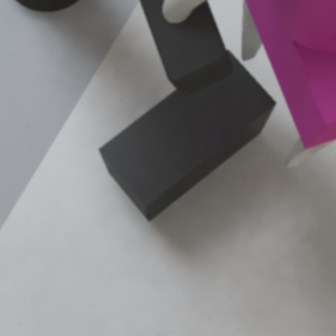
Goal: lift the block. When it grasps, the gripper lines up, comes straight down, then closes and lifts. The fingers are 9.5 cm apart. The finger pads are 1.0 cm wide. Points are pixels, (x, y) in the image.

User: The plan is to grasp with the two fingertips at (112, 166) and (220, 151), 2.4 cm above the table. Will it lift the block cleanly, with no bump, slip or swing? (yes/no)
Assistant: no
